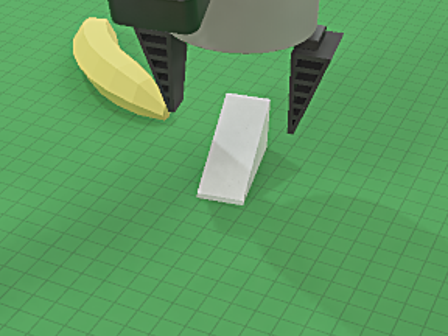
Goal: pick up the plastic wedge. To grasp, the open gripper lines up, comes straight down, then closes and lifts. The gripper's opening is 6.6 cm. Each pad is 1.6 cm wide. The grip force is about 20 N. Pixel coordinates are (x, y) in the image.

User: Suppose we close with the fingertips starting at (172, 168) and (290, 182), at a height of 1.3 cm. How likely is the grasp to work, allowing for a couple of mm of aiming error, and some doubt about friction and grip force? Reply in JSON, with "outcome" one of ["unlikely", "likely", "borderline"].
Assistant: {"outcome": "unlikely"}
